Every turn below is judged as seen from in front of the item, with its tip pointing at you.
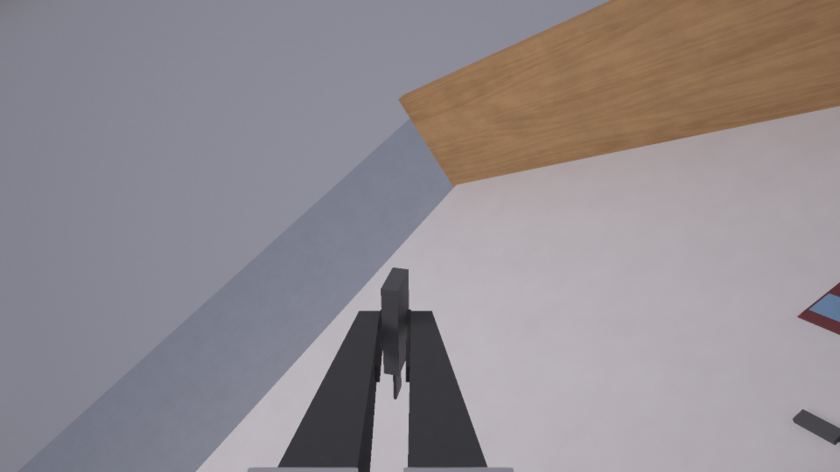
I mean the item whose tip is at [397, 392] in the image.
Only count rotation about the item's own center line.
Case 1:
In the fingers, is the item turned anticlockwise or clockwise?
anticlockwise
